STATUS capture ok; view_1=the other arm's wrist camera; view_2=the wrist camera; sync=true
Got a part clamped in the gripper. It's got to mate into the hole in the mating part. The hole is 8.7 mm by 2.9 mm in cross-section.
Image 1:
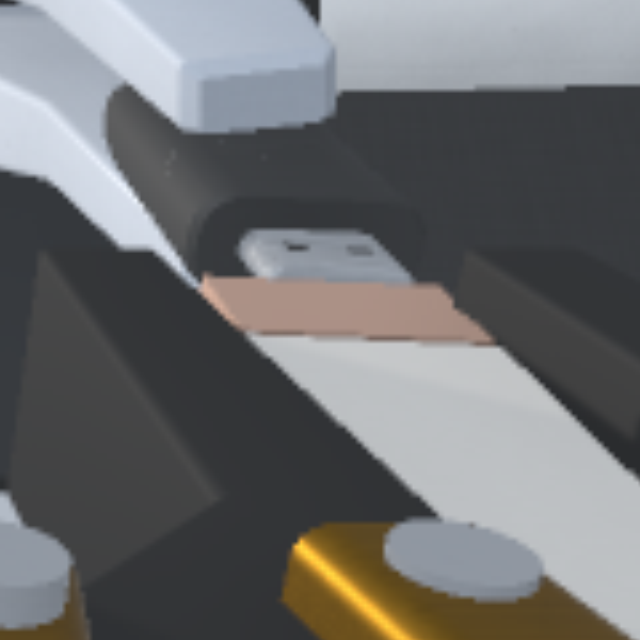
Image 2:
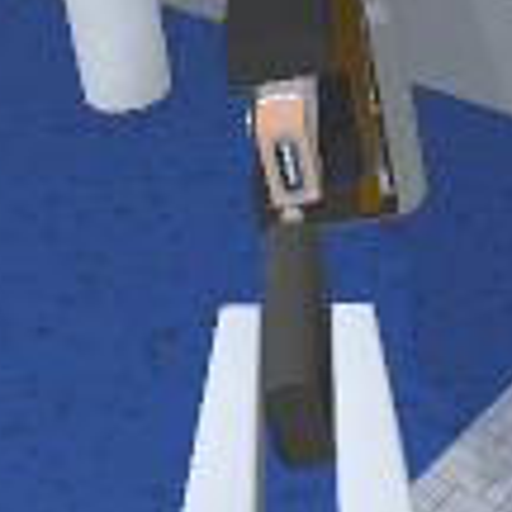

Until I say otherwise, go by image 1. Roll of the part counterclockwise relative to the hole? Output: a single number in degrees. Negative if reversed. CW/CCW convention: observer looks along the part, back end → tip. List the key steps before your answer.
Across its tip, its midline runs from (336, 306) to (345, 267)
Matched to the hole, that would run from (336, 306) to (344, 267)
So it's rolled about 0°
So: 0
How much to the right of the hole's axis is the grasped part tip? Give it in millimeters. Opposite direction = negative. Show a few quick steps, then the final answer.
Tip at (340, 287), hole at (309, 336)
Gap along the axis ≈ 9.0 mm
Pushed straight in, it lands at (391, 343)
Its miss has a component of 82.7 px right
Scale that way ≈ 19.08 px/mm
Offset = 82.7 / 19.08 = 4.3 mm
So: 4.3
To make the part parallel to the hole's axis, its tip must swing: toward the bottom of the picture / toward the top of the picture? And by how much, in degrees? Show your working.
Tip at (340, 287)
30 mm back along its center line: (216, 146)
If it were straight, that would be at (216, 146)
The difference has a component of 0.0 px toward the bottom of the picture
At about 13.26 px/mm, that's 0.0 / 13.26 = 0.0 mm
Its back end leans asin(0.0 / 30) = 0° that way
So: 0°
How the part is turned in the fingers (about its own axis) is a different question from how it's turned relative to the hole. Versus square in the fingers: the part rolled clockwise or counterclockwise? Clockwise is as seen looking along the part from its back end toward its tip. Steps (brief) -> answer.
Across its tip, its midline runs from (336, 306) to (345, 267)
Square in the fingers, that would run from (340, 306) to (341, 267)
So it's rolled about 9° counterclockwise
So: counterclockwise
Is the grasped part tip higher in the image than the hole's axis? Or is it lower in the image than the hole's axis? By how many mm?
lower, 0.2 mm
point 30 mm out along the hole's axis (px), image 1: (183, 177)
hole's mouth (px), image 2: (288, 166)
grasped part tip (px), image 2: (296, 230)
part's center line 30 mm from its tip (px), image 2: (298, 382)
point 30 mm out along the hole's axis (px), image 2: (289, 304)
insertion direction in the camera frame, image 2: [-0.01, -0.59, 0.81]
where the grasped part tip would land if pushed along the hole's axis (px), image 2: (296, 192)
